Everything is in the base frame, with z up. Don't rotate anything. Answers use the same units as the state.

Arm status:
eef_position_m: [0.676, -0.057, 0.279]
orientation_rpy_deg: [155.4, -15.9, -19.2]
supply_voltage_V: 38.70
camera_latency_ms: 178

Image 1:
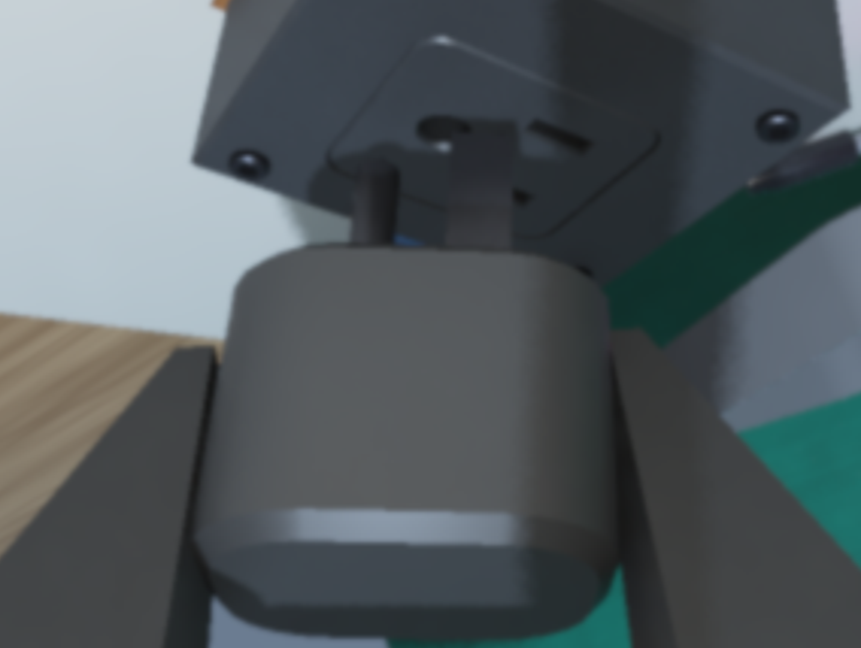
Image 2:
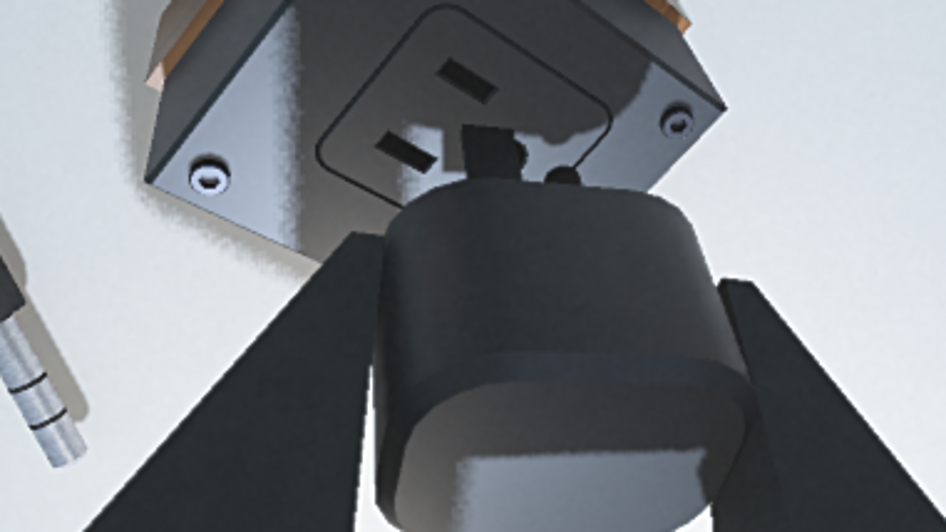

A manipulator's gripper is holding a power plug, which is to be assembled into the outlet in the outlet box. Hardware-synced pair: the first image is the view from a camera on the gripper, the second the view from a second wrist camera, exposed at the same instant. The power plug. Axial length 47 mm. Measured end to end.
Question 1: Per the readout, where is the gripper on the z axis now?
0.279
